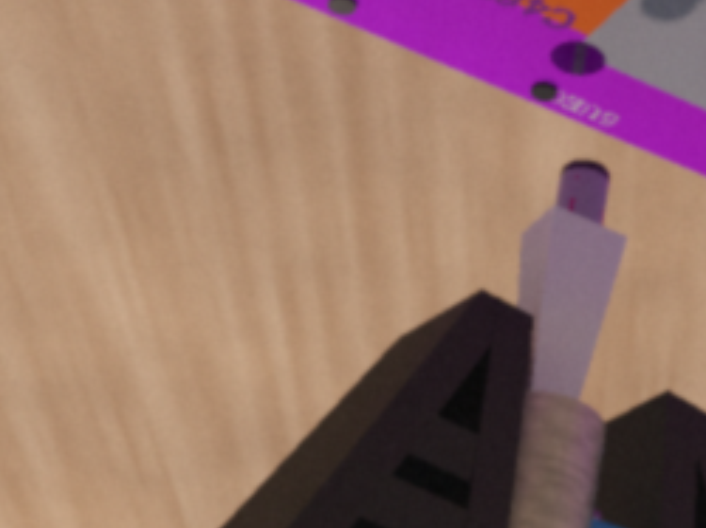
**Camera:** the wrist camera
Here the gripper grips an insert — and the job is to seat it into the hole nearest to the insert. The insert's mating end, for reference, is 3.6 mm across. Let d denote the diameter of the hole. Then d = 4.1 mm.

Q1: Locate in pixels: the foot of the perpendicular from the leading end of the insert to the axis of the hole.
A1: (561, 160)
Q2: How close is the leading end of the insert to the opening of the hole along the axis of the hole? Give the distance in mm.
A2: 9 mm
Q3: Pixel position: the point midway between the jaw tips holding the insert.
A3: (560, 376)
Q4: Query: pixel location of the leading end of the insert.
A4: (585, 173)
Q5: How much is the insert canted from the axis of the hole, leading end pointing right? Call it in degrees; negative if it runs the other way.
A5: 1
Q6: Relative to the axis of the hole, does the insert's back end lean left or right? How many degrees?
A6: 1° left
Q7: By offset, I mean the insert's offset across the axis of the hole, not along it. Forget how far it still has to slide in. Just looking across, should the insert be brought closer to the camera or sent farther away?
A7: closer
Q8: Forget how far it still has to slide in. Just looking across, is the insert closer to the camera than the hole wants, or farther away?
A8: farther away
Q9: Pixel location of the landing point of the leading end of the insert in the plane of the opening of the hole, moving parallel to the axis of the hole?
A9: (600, 72)
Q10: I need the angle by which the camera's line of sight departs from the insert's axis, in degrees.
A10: 53
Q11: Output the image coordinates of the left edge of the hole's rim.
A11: (550, 54)
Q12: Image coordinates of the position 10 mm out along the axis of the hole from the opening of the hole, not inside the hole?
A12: (560, 167)
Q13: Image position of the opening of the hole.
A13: (578, 58)
